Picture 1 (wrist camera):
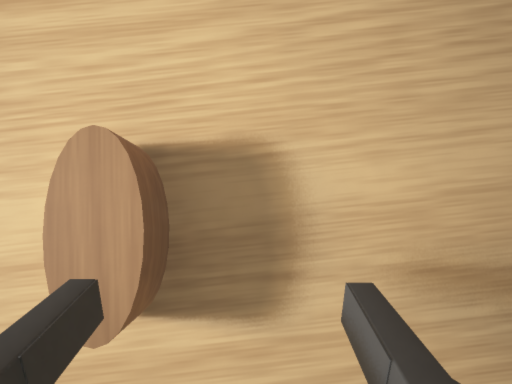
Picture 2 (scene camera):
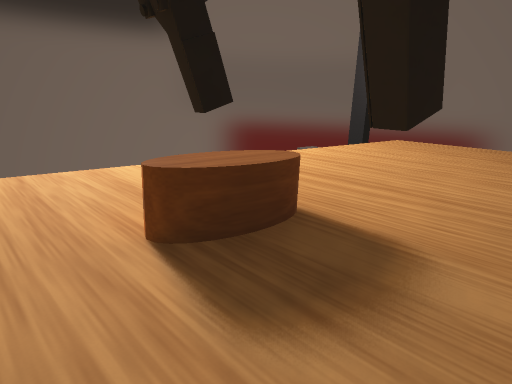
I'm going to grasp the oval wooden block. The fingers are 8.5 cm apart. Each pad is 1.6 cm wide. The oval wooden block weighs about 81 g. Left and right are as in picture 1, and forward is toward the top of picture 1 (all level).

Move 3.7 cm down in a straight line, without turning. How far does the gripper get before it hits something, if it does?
About 2.5 cm
